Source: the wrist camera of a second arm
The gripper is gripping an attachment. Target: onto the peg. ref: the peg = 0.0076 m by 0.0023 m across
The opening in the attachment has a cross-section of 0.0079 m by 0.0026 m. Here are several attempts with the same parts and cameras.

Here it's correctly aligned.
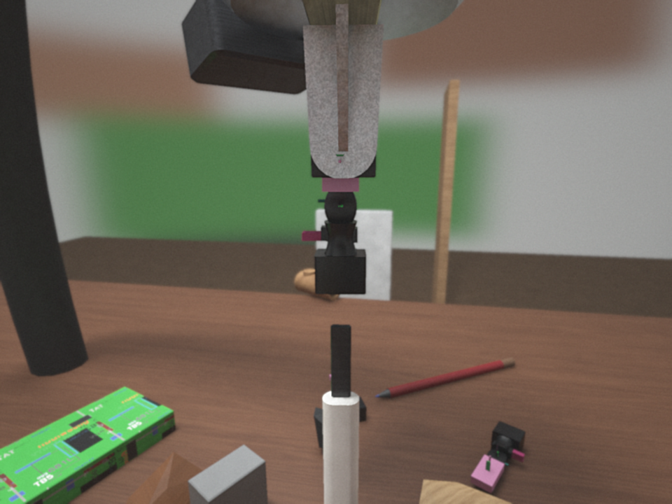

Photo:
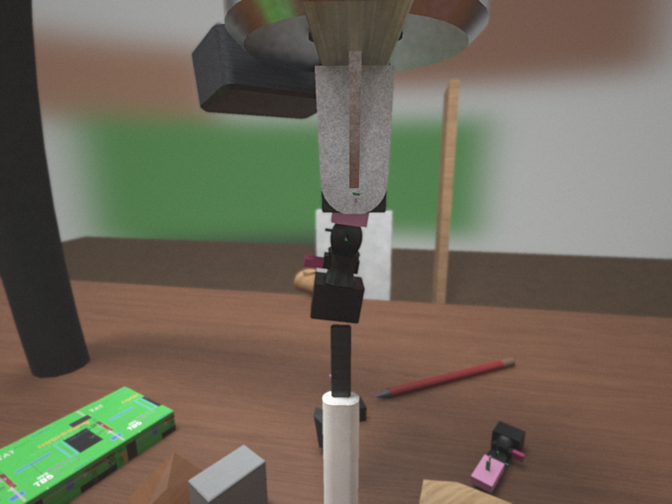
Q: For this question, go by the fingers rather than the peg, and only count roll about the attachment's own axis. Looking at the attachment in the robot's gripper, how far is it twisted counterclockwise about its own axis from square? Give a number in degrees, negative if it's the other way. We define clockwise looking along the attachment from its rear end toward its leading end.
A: +5.1
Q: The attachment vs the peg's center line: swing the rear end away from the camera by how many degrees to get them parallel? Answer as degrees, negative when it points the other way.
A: +4.5
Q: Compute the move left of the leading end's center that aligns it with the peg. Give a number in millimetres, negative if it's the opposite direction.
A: -2
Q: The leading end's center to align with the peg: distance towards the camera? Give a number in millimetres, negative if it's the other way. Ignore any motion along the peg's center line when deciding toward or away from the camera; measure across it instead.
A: +2
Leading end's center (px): [333, 313]
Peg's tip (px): [340, 324]
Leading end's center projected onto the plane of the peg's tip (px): [334, 322]
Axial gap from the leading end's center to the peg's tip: 3 mm

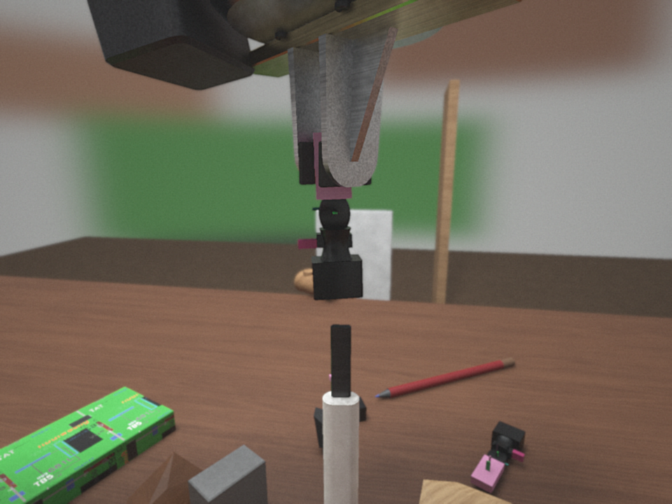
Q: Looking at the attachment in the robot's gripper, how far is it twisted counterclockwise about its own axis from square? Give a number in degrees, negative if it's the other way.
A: -31.8
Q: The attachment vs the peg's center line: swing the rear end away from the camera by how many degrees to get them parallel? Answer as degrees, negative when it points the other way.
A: -2.3
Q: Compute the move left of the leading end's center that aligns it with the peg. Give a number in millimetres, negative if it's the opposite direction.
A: -1
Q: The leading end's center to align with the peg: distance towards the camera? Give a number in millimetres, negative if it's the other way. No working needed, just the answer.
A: +2
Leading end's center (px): [337, 294]
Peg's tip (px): [340, 324]
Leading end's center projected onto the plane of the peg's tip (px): [337, 322]
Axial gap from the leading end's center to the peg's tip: 11 mm

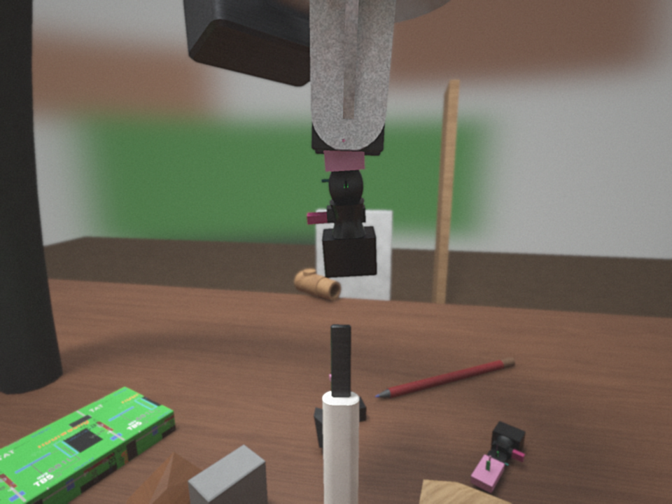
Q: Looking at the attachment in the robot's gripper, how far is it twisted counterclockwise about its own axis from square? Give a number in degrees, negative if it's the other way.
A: +0.6
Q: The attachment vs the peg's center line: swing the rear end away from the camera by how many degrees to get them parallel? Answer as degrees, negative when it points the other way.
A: +8.8
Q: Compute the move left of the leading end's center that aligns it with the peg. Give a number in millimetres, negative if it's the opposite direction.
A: +3
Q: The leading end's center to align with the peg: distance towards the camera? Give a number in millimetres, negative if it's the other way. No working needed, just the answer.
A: -2
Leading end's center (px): [350, 269]
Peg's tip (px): [340, 324]
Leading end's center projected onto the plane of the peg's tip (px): [350, 327]
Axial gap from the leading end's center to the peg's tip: 22 mm

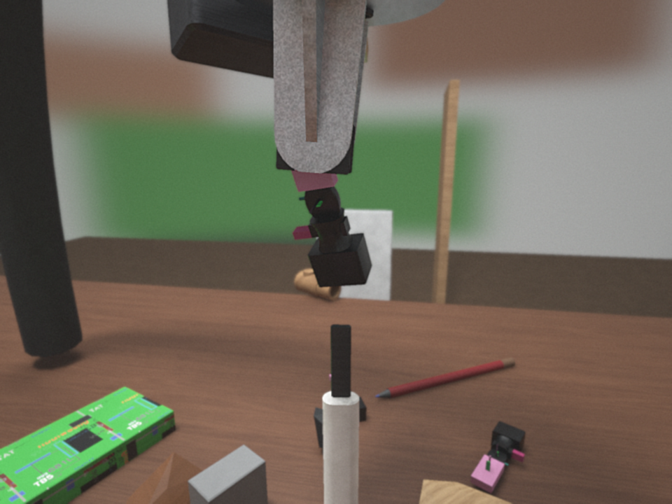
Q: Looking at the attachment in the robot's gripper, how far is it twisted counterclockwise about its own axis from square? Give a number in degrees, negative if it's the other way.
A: -13.6
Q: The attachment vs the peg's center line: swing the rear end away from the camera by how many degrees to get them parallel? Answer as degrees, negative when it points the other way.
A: +16.2
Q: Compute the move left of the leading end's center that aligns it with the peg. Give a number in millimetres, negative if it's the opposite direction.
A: +2
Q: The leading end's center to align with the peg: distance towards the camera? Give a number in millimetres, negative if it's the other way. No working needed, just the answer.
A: 0
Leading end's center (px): [345, 276]
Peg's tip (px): [340, 324]
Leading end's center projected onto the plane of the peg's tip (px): [345, 324]
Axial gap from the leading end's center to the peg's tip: 18 mm

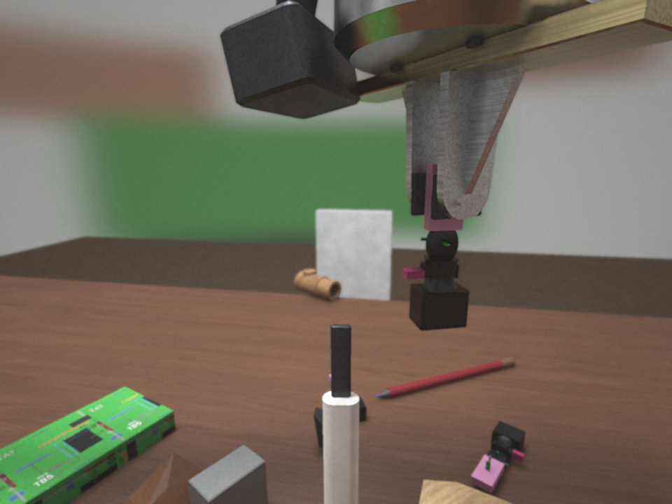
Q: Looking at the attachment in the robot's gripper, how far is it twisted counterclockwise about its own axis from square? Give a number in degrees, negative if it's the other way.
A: -18.1
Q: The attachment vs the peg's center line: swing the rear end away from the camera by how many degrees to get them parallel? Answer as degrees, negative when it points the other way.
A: +0.2
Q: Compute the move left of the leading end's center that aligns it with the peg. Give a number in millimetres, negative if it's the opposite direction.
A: +35
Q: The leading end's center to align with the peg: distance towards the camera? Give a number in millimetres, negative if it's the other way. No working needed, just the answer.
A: +5
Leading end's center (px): [436, 322]
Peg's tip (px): [340, 324]
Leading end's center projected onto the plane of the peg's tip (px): [436, 324]
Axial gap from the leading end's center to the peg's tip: 1 mm

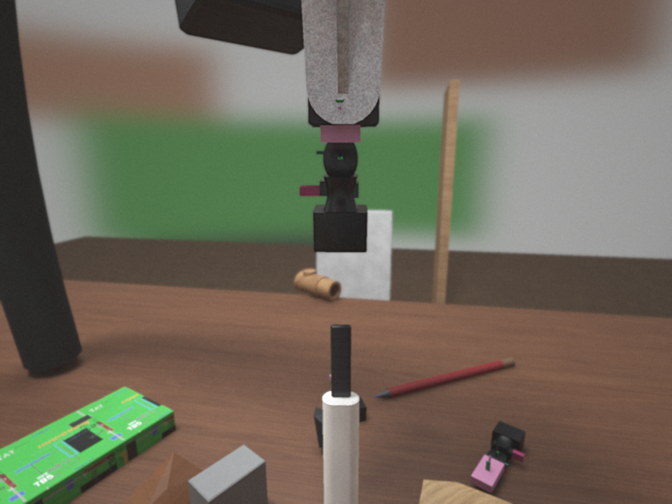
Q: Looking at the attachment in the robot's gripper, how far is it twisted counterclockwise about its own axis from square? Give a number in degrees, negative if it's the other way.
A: 0.0
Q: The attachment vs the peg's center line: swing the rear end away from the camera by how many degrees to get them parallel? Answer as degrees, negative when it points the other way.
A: +5.9
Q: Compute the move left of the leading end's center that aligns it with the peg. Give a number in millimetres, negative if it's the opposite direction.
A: 0
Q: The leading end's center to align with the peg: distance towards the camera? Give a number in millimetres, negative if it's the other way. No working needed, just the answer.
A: -2
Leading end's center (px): [340, 247]
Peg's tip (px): [340, 324]
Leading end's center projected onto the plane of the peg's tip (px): [340, 327]
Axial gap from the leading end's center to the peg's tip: 29 mm

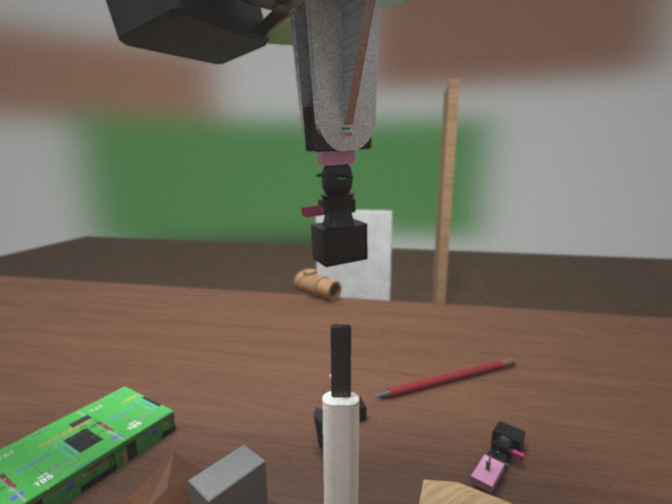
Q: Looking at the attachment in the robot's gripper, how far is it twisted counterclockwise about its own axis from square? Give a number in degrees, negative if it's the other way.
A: 0.0
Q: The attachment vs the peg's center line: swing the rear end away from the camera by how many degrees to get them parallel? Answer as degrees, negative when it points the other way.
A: +3.8
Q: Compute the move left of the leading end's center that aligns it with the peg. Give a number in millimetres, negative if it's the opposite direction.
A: 0
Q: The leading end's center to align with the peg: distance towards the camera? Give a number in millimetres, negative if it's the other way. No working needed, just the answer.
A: +9
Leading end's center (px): [340, 259]
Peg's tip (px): [340, 324]
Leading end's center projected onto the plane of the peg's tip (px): [340, 315]
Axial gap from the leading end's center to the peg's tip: 22 mm
